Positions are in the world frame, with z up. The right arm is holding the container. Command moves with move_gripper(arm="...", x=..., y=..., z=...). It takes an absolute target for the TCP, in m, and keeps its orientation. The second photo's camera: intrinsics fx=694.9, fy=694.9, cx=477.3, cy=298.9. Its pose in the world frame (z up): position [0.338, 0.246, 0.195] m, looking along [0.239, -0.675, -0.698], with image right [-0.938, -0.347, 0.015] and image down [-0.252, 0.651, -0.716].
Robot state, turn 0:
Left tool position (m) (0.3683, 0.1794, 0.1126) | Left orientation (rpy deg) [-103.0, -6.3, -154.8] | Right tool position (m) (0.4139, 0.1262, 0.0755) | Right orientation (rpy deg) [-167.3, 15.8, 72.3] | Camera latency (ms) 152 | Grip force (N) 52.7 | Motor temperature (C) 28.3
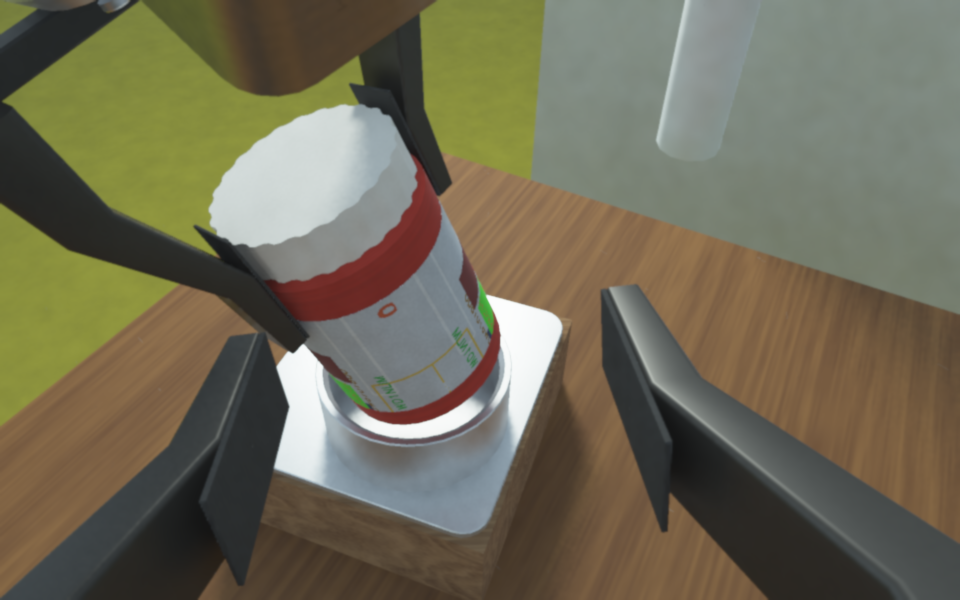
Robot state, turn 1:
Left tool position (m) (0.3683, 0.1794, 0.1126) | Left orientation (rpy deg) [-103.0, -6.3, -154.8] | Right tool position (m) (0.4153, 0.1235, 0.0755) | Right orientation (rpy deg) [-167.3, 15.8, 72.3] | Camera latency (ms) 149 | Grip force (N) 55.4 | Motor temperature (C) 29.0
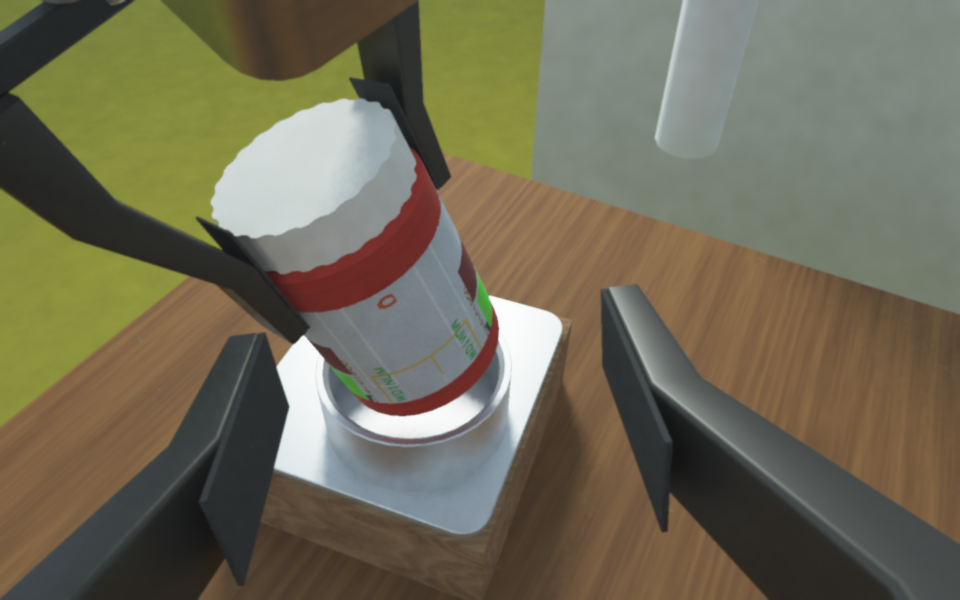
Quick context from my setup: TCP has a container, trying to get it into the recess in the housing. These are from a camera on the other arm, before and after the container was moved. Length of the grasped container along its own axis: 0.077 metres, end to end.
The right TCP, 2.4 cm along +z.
move_gripper(arm="right", x=0.4153, y=0.1235, z=0.0995)
